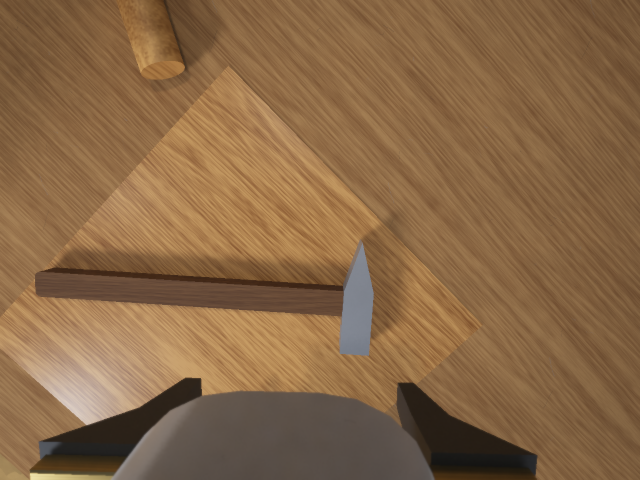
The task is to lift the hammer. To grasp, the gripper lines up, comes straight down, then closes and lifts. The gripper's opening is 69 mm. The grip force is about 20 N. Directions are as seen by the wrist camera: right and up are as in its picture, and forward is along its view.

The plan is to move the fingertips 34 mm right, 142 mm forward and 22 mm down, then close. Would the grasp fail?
Yes.

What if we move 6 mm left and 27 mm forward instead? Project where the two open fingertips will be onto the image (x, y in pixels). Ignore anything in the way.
(207, 363) and (368, 367)
